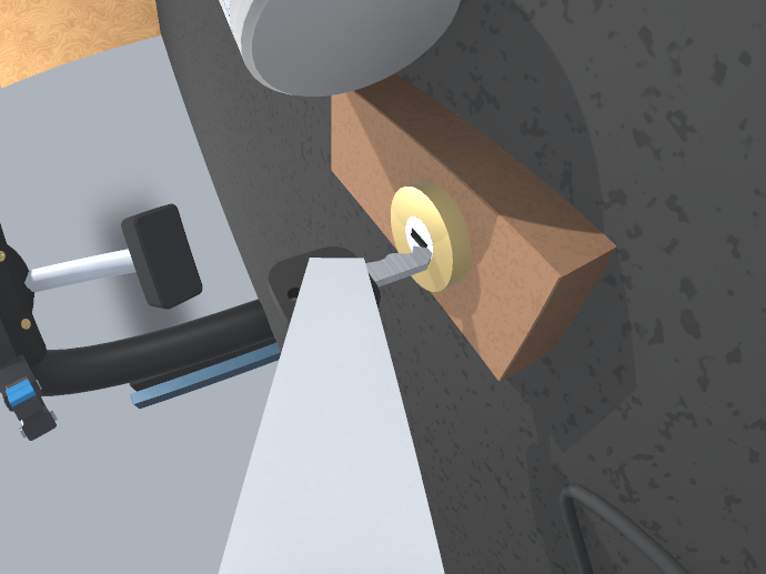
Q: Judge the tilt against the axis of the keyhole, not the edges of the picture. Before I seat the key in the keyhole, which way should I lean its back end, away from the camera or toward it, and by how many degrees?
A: Away from the camera, by 1.6 degrees.

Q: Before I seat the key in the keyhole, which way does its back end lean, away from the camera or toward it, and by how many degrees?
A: Toward the camera, by 1.6 degrees.

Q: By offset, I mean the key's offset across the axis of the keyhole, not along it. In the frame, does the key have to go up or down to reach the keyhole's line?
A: It has to go up in the frame.

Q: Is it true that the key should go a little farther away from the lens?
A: Yes
